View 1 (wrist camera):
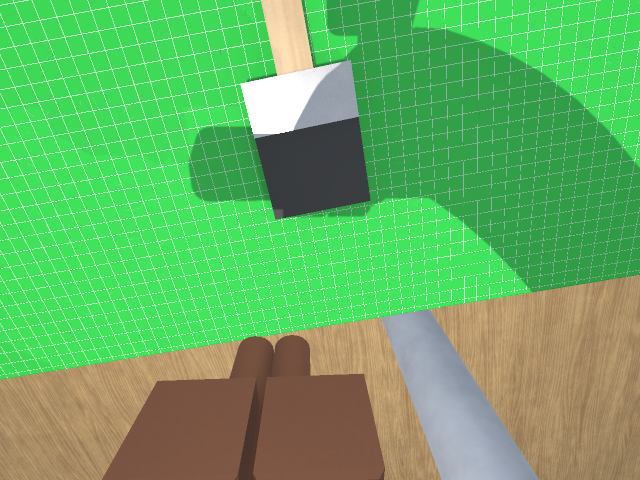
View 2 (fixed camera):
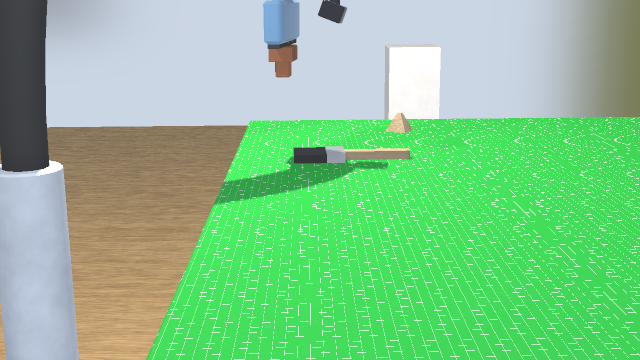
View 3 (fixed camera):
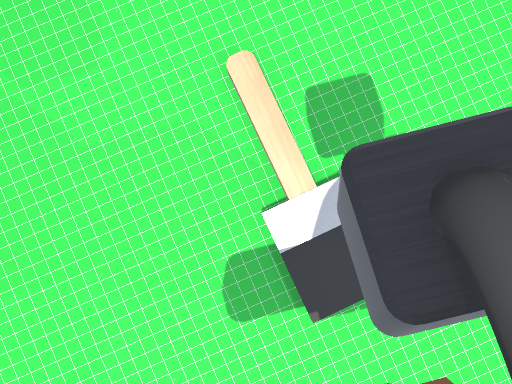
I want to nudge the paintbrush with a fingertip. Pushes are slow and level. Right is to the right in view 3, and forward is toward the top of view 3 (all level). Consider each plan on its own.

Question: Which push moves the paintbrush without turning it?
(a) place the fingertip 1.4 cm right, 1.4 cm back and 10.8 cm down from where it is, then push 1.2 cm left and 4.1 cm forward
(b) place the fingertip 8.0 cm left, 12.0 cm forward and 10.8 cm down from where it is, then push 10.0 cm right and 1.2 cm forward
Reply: (a)

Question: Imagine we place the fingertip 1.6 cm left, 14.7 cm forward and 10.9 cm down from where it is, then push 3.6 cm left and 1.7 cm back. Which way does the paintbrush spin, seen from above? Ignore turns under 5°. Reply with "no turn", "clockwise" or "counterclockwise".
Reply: counterclockwise

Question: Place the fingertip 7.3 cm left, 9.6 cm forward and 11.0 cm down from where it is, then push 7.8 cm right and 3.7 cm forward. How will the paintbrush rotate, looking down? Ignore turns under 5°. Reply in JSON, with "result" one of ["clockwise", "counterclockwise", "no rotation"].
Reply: {"result": "clockwise"}

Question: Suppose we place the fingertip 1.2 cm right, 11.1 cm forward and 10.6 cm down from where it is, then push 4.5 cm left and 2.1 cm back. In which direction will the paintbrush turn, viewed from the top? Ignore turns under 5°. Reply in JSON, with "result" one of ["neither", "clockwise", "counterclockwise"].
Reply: {"result": "counterclockwise"}

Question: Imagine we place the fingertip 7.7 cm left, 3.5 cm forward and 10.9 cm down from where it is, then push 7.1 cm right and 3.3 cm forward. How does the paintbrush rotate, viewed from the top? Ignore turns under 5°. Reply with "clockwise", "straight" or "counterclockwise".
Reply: counterclockwise
